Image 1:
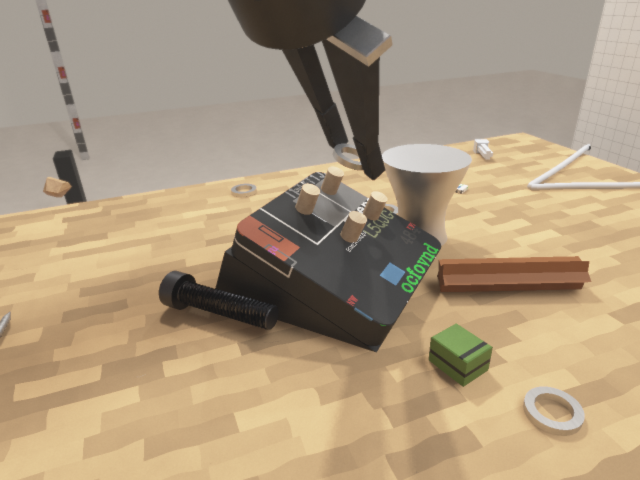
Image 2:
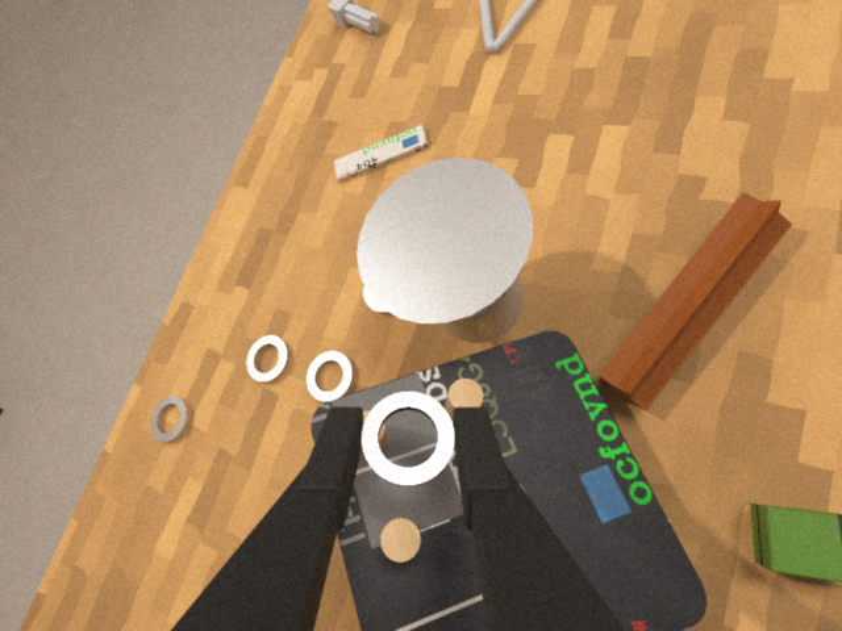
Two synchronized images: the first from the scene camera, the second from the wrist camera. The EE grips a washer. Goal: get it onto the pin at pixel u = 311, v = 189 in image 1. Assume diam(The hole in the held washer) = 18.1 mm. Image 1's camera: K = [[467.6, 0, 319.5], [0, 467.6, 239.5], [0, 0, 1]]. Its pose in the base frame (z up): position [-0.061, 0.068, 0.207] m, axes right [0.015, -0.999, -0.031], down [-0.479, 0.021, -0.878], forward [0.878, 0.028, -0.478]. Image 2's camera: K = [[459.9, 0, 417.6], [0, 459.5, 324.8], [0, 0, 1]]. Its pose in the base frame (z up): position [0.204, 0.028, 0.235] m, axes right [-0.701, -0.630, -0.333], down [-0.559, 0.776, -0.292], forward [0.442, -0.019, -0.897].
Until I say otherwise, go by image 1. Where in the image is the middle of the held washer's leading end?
[351, 159]
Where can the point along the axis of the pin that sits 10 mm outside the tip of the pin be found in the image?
[315, 177]
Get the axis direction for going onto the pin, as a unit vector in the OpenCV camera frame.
[-0.30, 0.74, 0.60]
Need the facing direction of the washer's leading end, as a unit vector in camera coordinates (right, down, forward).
[-0.29, 0.75, 0.59]
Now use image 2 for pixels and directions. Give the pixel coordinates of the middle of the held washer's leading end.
[408, 439]
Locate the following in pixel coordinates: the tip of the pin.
[400, 539]
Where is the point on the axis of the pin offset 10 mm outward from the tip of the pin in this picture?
[400, 539]
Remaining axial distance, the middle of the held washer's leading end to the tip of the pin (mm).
21.1 mm
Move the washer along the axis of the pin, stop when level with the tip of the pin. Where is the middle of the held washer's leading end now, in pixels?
[408, 452]
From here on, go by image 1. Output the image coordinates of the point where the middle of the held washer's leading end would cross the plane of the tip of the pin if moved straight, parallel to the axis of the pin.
[341, 184]
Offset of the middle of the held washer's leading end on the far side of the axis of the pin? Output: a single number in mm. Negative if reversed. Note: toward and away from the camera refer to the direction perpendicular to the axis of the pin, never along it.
20.4
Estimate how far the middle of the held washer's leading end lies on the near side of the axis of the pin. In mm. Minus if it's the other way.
-20.4
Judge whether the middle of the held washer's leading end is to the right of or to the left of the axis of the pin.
right
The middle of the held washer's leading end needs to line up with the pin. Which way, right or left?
left
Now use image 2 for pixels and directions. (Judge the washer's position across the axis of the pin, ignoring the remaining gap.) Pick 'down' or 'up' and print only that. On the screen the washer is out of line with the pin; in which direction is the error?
up
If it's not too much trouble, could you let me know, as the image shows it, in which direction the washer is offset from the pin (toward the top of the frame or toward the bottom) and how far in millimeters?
Toward the top of the frame, 27.3 mm
